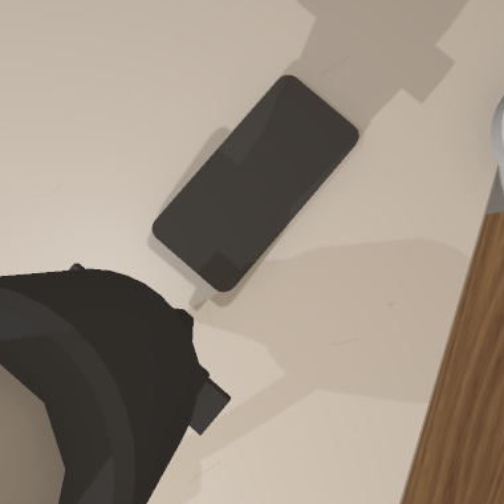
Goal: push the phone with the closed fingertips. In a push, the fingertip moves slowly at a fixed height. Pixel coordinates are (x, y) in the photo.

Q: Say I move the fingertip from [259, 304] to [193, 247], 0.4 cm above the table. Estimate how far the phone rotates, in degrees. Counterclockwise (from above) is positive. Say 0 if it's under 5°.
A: -23
